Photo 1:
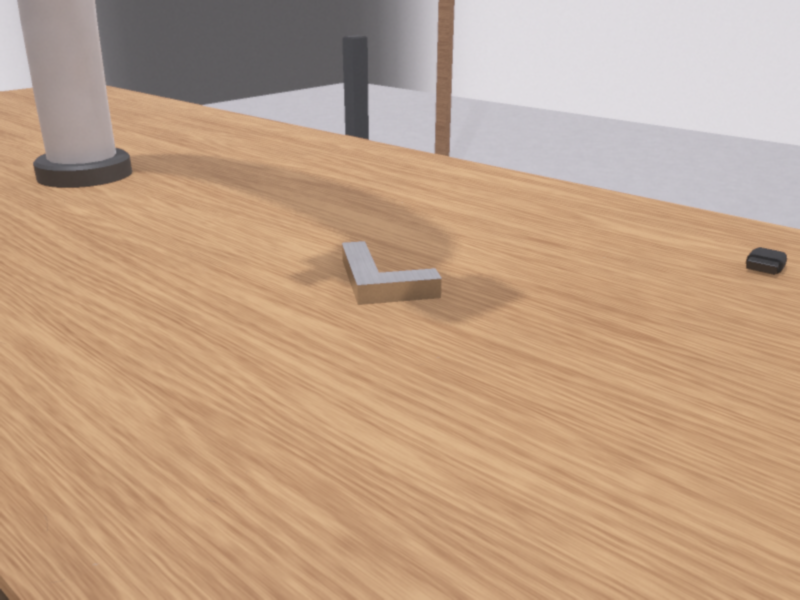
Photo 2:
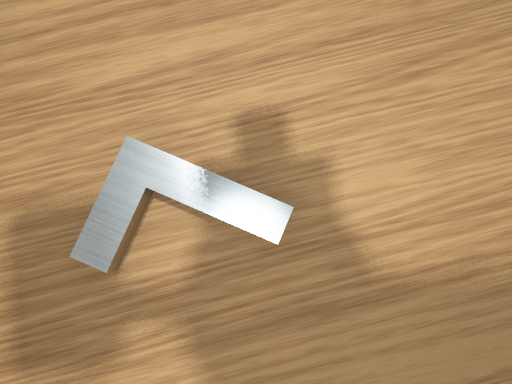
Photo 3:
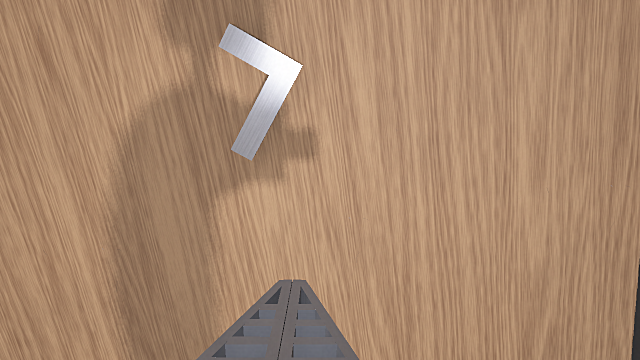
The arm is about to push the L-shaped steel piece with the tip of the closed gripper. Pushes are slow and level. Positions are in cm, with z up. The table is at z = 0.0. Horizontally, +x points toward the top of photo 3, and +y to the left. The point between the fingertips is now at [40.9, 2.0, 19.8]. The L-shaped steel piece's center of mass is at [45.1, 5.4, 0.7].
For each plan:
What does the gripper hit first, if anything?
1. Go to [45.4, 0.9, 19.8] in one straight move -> Nothing
